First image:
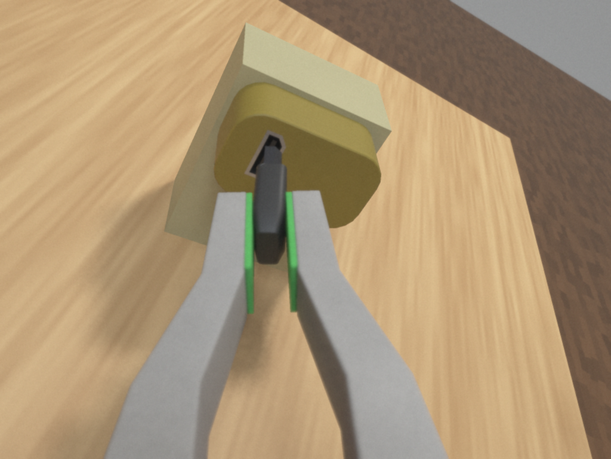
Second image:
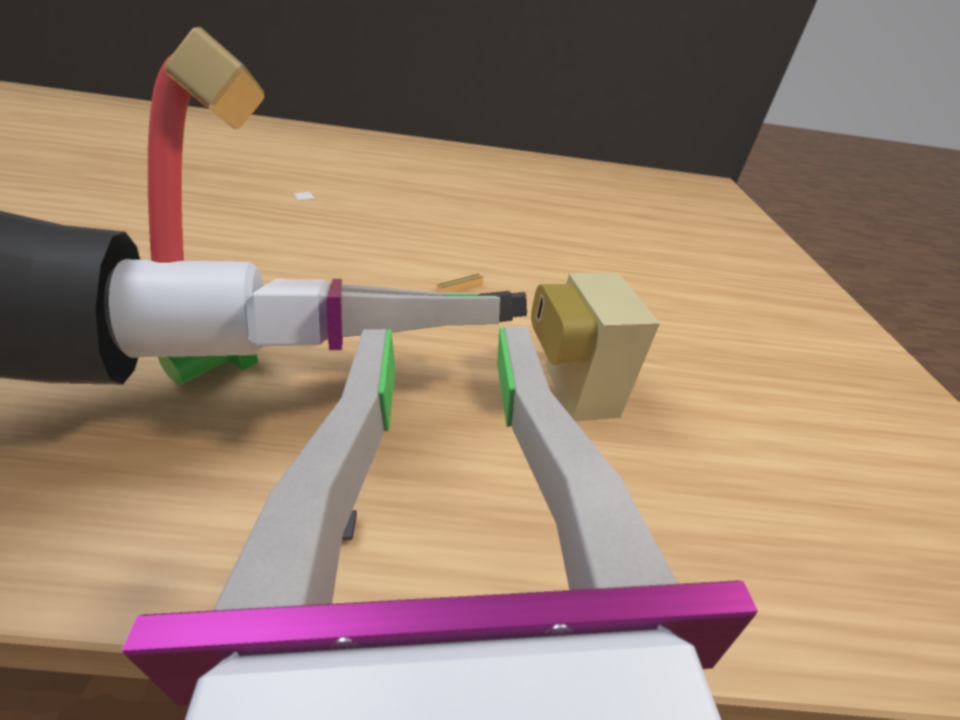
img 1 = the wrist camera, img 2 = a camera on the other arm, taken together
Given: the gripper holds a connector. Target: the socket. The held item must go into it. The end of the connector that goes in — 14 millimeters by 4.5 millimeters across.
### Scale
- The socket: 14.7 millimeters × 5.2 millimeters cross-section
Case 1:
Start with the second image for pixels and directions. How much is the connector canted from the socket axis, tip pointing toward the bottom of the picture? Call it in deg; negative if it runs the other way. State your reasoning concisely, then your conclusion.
Tip at [526, 304]
10 mm back along its center line: [509, 305]
If it were straight, that would be at [509, 304]
The difference has a component of 1.4 px toward the bottom of the picture
At about 1.75 px/mm, that's 1.4 / 1.75 = 0.8 mm
Its back end leans asin(0.8 / 10) = 5° that way, so its tip points toward the top of the picture
=> -5

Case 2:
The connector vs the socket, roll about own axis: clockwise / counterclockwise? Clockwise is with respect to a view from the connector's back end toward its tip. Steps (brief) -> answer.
Across its tip, its midline runs from [525, 292] to [526, 316]
Matched to the socket, that would run from [526, 293] to [525, 314]
So it's rolled about 26° counterclockwise
=> counterclockwise

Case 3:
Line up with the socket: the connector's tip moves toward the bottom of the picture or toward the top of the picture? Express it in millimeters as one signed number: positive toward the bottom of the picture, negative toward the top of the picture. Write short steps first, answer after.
Tip at [526, 304], socket at [540, 308]
Gap along the axis ≈ 9.7 mm
Pushed straight in, it lands at [541, 303]
Its miss has a component of 5.0 px toward the top of the picture
Scale that way ≈ 1.72 px/mm
Offset = 5.0 / 1.72 = 2.9 mm
=> +2.9

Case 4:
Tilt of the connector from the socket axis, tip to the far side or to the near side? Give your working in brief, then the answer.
If it were straight, the connector would be seen about 71° from end-on
It's seen about 75° from end-on
Its back end leans 75 - 71 = 4° to the far side, so its tip points to the near side
=> near side

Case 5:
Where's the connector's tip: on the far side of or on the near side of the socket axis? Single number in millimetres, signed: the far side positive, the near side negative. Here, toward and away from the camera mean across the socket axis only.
-2.5
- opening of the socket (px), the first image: [266, 156]
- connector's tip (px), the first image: [274, 165]
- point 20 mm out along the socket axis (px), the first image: [266, 197]
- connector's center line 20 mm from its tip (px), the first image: [270, 215]
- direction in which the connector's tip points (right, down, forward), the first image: [0.01, -0.71, 0.70]
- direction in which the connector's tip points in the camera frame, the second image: [0.98, -0.12, 0.16]
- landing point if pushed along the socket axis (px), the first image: [273, 147]

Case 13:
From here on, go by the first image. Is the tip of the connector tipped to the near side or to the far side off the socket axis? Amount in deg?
near side, 5°

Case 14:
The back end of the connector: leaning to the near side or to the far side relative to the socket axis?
far side
